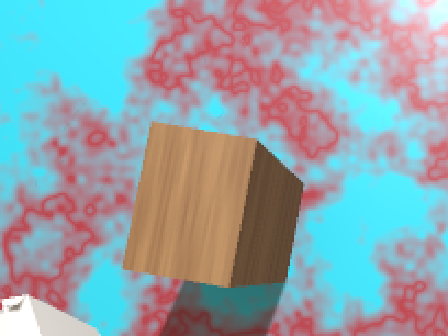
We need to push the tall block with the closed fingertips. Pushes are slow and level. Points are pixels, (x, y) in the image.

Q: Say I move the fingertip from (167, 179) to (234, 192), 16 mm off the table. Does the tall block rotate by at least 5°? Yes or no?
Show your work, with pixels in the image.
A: In the image, it goes mostly right.
The center of mass is at (231, 217). Projected to the push's height, it's at (253, 224).
The push's line passes above the center of mass.
Pushing right, above the center of mass, turns it clockwise.
Answer: Yes
